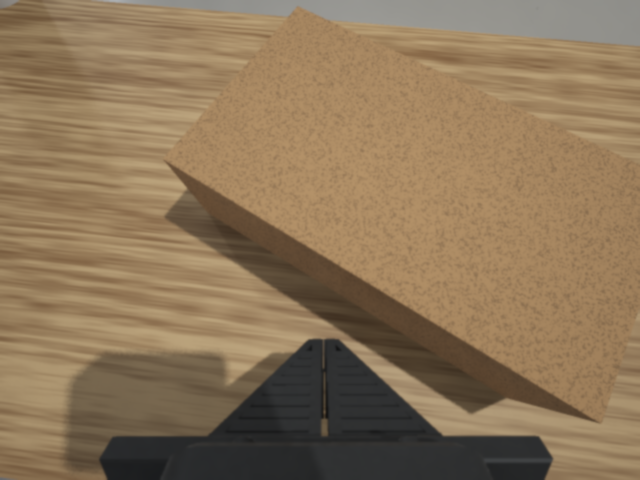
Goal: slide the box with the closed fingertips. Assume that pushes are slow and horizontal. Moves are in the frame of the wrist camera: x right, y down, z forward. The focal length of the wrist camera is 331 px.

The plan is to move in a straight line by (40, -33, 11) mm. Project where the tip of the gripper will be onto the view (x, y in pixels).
(424, 251)

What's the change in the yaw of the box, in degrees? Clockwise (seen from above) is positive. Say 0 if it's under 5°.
-13
